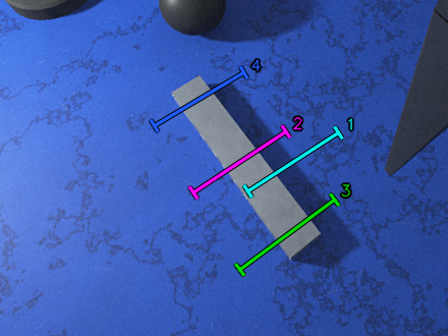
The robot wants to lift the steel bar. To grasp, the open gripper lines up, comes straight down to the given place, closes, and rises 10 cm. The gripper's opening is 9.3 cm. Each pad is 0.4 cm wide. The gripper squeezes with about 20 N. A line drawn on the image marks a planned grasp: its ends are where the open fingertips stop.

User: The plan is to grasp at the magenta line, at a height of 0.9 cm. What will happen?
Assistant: It's held firmly, and lifts cleanly.
